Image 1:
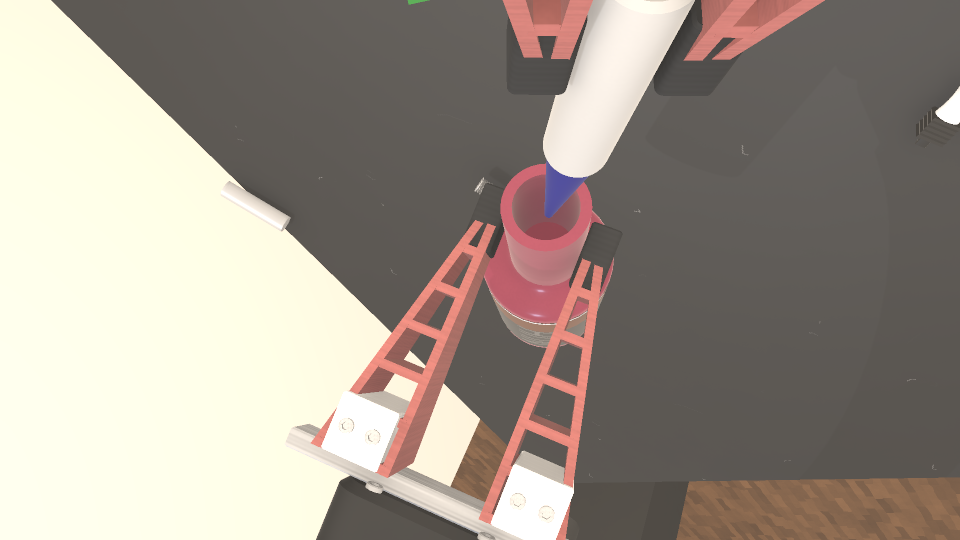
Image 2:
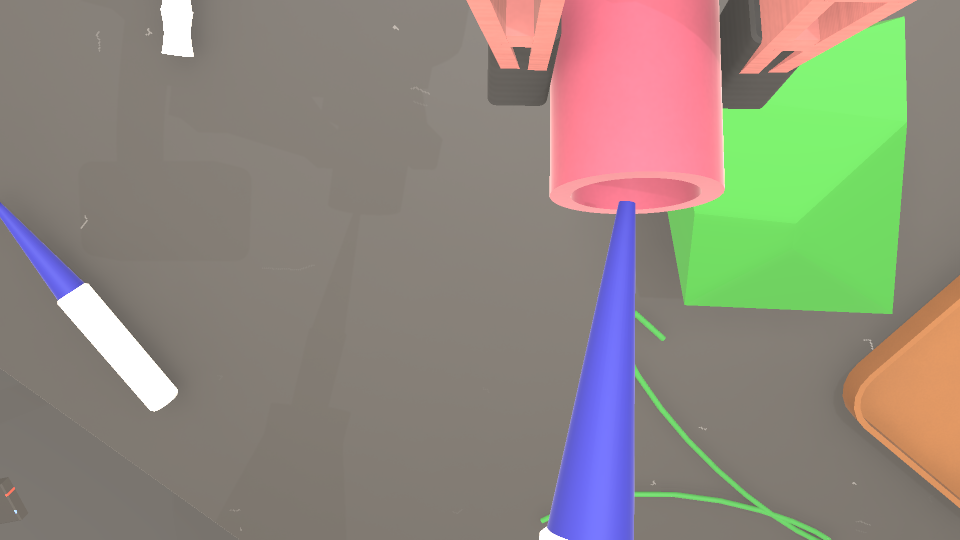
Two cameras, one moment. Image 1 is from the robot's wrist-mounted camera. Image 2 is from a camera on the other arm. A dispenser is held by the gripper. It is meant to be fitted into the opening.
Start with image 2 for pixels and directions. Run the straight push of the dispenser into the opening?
No. Swing the dispenser's back end 7° to the right, pivoting on its leading end. Then slide it straight in.
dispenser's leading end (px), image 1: [548, 213]
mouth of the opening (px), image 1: [546, 206]
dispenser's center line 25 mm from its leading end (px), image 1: [561, 181]
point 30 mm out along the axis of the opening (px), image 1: [545, 166]
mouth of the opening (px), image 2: [634, 195]
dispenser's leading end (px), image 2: [627, 202]
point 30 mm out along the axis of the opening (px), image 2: [637, 407]
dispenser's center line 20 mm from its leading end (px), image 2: [611, 344]
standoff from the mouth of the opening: 1.6 mm
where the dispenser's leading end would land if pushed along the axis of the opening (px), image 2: [627, 191]
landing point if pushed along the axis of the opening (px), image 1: [548, 215]
